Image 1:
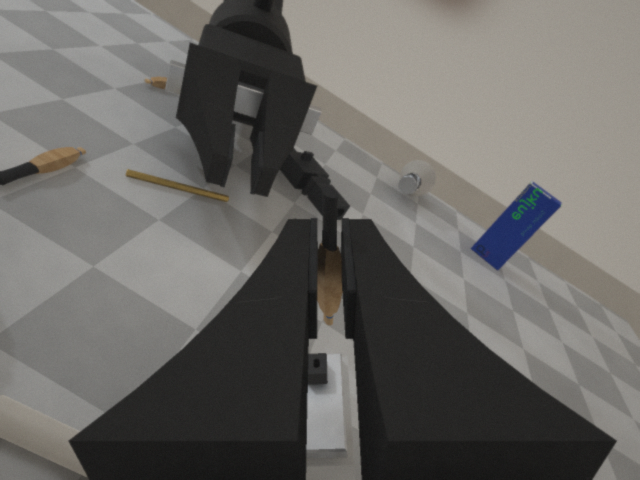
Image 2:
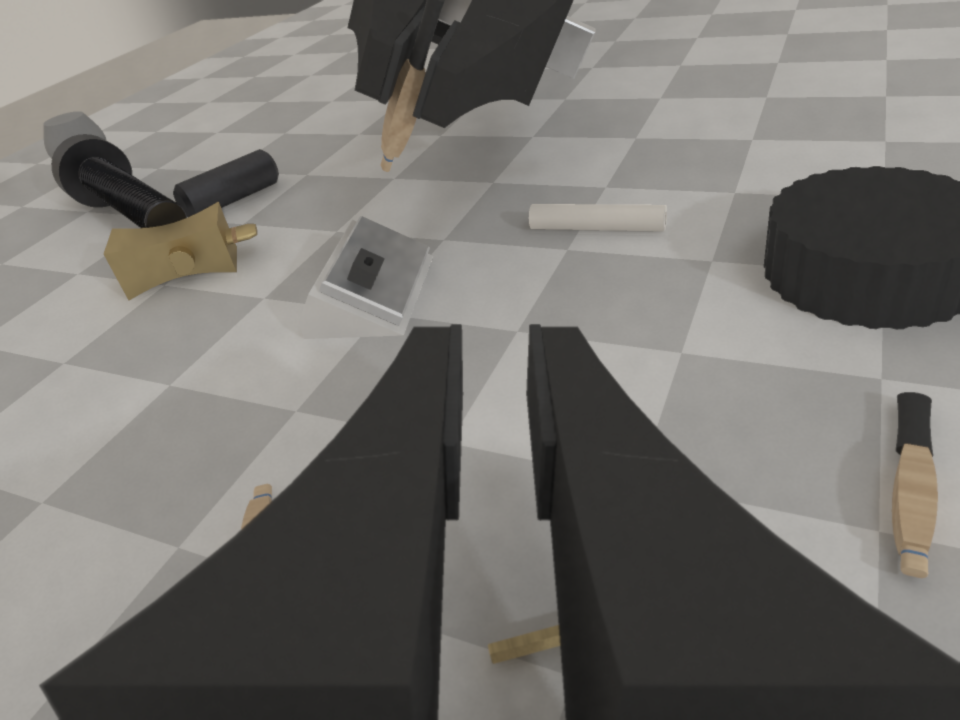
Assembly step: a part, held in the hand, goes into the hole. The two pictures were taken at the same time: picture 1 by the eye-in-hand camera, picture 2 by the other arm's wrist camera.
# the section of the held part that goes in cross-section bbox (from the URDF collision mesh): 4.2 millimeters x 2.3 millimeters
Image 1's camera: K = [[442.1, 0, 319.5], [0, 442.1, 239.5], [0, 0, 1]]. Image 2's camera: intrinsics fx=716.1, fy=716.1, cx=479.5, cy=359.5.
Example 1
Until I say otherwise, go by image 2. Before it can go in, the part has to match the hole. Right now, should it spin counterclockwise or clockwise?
clockwise
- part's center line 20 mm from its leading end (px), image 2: (405, 101)
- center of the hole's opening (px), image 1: (316, 363)
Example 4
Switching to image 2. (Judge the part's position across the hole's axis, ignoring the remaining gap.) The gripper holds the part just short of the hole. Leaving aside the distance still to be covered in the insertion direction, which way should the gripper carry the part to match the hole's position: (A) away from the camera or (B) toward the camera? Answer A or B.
B
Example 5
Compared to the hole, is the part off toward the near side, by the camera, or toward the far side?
Toward the far side, 6 mm.
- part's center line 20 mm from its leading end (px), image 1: (328, 272)
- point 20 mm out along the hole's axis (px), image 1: (313, 324)
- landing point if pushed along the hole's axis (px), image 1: (331, 376)
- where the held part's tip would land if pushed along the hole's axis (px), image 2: (357, 243)
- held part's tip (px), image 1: (328, 321)
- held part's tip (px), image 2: (385, 167)
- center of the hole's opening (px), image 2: (368, 261)
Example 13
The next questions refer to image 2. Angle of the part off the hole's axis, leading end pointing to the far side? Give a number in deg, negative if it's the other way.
0
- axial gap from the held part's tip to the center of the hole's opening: 27 mm
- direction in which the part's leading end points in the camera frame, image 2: [-0.34, 0.69, 0.63]
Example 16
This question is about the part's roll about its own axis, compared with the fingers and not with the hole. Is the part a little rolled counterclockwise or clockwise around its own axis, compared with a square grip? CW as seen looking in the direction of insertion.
counterclockwise
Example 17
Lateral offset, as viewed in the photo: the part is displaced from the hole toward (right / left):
Left
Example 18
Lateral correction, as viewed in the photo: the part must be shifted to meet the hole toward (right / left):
Right
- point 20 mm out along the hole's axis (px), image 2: (390, 206)
